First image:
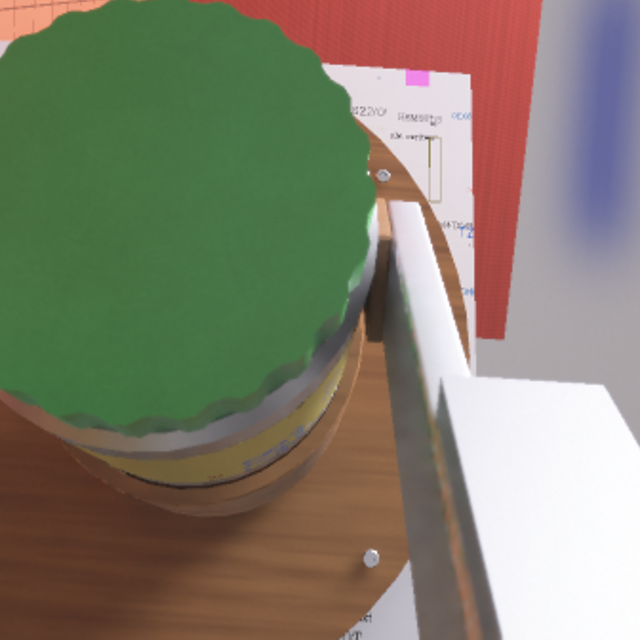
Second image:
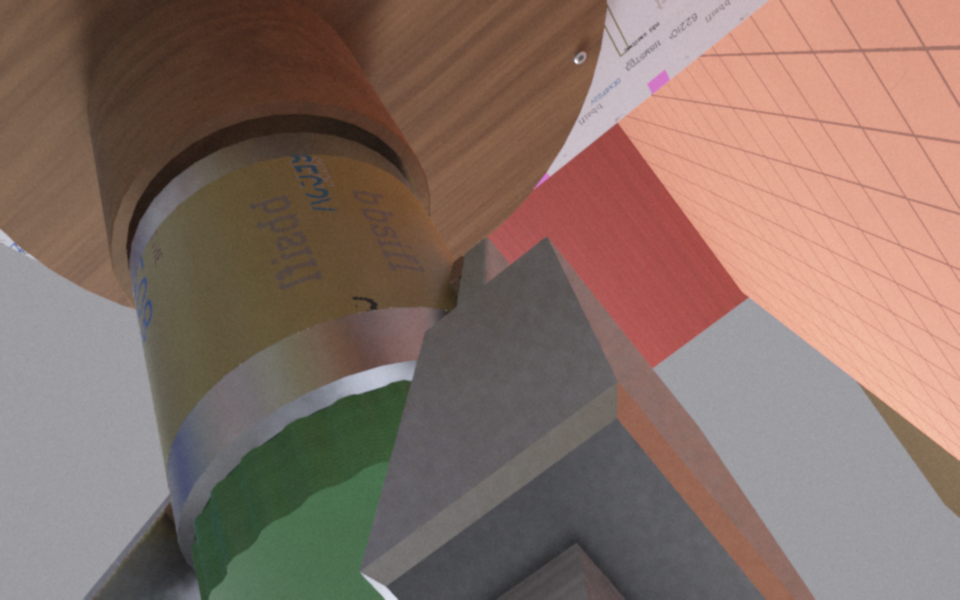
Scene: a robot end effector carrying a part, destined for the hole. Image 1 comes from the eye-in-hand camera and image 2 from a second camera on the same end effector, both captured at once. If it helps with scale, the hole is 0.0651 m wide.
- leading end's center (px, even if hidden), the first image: x=200, y=324
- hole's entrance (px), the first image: x=198, y=326
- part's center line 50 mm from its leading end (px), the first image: x=172, y=251
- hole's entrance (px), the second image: x=283, y=241
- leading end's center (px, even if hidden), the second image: x=283, y=252
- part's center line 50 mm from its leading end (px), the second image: x=350, y=425
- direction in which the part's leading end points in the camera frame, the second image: [-0.40, -0.67, 0.63]
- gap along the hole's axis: 4 mm
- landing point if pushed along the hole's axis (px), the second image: x=280, y=242
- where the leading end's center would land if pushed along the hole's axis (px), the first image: x=201, y=328
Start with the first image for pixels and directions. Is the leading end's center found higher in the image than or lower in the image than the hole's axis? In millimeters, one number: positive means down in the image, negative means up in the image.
1
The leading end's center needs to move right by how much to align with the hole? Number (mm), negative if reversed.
-1
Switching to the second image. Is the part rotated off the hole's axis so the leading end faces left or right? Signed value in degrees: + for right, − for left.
0
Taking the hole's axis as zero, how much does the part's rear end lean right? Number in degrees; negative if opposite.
0
